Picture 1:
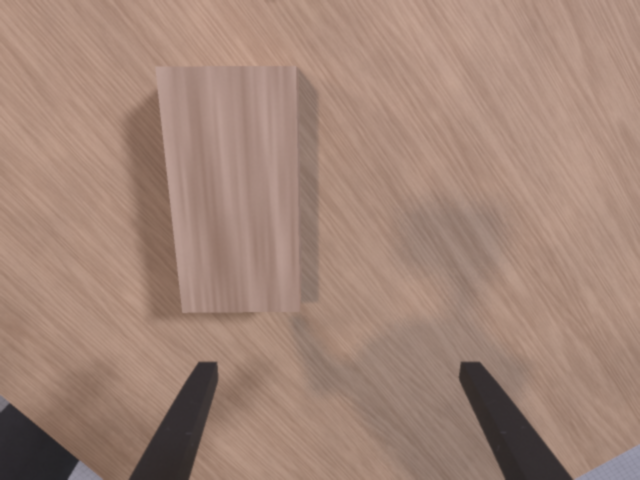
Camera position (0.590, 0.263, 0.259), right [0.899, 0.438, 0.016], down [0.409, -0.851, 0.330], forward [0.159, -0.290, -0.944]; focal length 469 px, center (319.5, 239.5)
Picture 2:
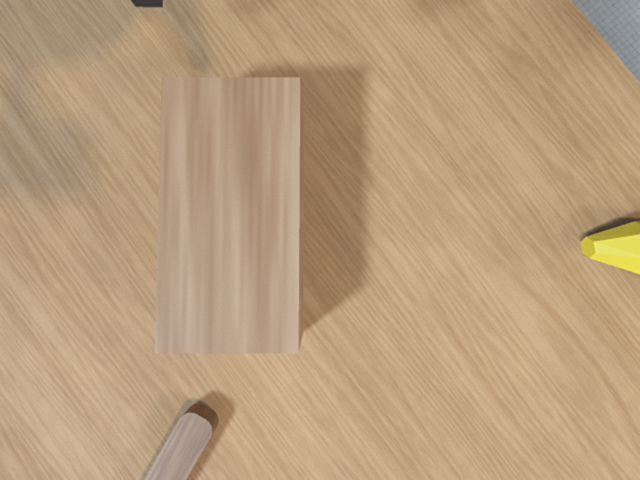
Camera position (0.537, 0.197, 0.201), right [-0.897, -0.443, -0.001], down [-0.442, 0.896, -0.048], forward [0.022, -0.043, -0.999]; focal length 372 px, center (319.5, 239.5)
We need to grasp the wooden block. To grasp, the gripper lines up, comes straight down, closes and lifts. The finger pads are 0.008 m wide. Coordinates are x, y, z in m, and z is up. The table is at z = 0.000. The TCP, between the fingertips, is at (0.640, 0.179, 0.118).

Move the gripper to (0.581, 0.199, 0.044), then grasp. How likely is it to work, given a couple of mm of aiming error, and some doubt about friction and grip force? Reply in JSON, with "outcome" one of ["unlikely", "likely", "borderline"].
{"outcome": "borderline"}
